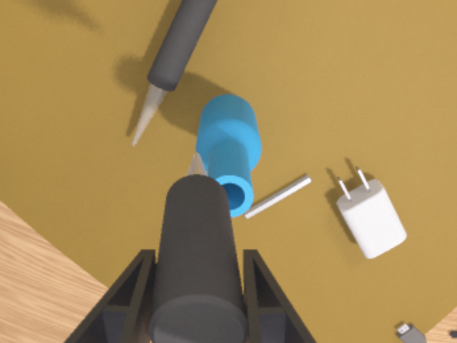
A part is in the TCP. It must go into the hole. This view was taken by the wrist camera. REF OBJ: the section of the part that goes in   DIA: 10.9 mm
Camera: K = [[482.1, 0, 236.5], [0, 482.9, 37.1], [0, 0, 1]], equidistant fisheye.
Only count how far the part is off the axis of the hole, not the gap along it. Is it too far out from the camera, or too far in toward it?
Too far in toward the camera, 19.3 mm.

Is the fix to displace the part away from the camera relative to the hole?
Yes

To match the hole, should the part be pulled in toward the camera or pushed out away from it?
Pushed out

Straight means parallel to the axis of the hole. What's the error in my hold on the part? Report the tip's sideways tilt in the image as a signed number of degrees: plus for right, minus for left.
-3°

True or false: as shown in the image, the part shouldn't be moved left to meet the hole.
True

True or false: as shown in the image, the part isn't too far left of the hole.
False

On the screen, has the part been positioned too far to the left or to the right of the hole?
It has been positioned too far to the left.

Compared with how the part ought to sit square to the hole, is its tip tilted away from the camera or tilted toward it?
Away from the camera

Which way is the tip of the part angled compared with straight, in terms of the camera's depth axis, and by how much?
Away from the camera, 2°

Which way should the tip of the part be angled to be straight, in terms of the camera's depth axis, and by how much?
Toward the camera, 2°
